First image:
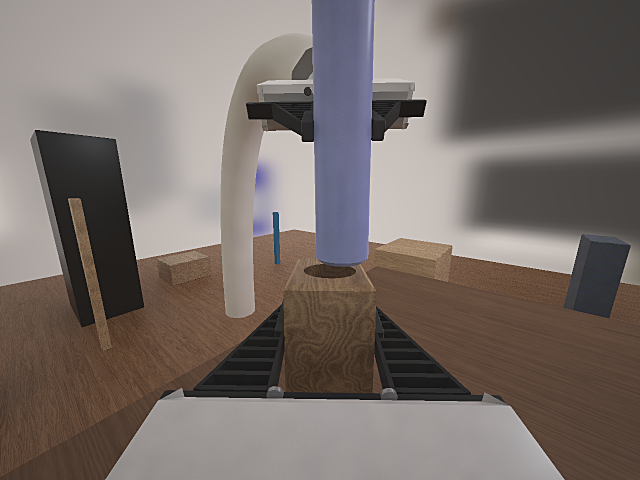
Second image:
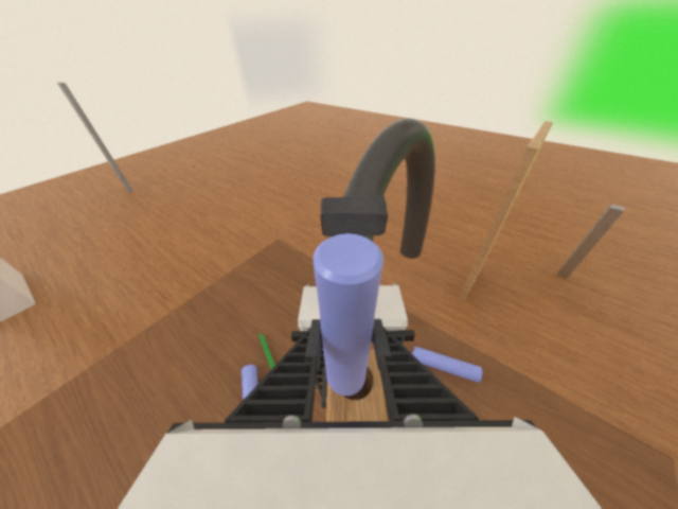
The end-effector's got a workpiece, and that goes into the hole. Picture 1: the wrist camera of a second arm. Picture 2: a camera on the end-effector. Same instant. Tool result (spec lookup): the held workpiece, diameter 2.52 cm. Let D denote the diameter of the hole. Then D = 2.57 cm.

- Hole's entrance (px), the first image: x=329, y=270
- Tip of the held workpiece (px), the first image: x=341, y=260
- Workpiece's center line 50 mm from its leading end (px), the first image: x=342, y=152
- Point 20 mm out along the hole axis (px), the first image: x=330, y=229
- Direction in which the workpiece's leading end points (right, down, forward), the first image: [0.01, 0.98, 0.19]
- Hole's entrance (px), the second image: x=354, y=379
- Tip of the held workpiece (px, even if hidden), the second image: x=346, y=376
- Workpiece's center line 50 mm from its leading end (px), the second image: x=346, y=339
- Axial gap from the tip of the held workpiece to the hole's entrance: 5.2 mm
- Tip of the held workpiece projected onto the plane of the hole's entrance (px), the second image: x=346, y=378
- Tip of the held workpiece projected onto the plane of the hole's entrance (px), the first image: x=341, y=270
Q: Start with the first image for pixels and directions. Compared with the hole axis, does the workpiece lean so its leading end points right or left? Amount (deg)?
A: Right, 0.8°
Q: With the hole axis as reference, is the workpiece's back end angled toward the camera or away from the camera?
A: Toward
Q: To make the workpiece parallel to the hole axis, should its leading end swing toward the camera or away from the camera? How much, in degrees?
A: Toward, 2.2°
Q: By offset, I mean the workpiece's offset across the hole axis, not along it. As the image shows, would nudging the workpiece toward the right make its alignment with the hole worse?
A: Yes
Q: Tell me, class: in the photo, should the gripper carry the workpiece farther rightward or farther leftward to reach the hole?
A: It should carry it farther leftward.
